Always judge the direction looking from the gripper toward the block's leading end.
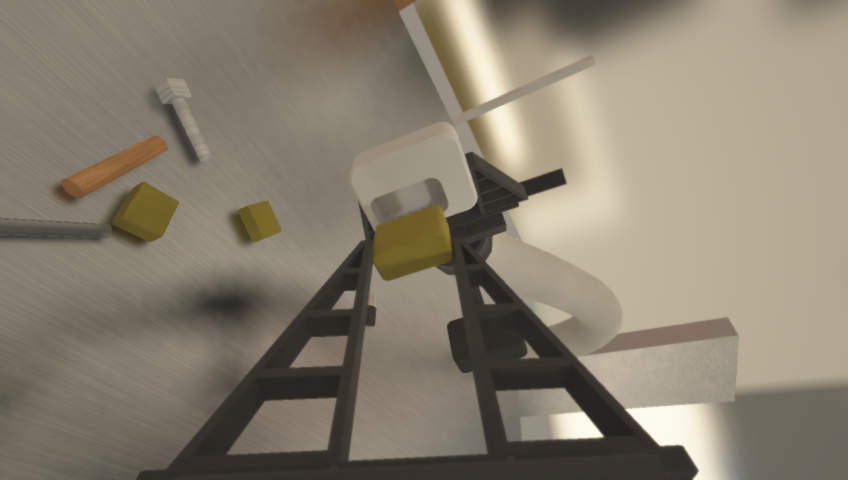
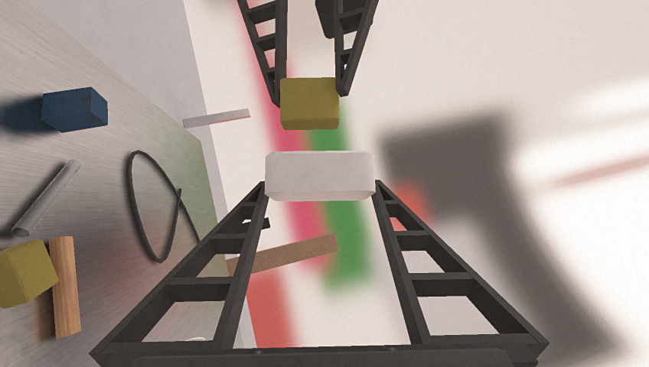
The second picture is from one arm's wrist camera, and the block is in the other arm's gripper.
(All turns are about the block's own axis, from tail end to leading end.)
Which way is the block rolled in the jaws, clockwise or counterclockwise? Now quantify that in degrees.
counterclockwise, 20°
